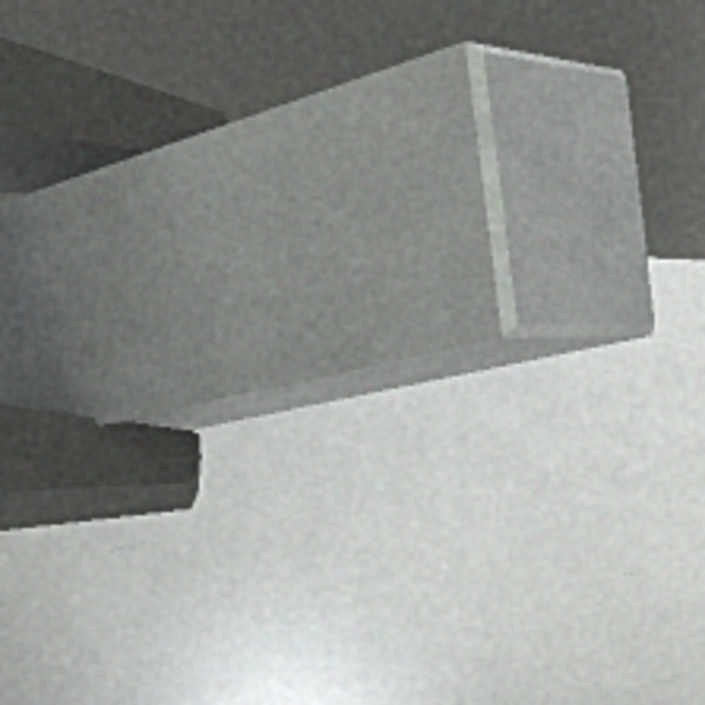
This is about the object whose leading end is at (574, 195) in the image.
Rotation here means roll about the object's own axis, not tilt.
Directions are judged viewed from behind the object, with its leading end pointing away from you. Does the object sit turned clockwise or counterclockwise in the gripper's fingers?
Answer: clockwise
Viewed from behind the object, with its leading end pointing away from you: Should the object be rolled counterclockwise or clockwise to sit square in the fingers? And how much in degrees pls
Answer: counterclockwise, 19°
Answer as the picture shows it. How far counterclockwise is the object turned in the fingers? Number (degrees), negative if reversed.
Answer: 19
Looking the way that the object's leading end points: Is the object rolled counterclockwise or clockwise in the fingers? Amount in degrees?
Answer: clockwise, 19°
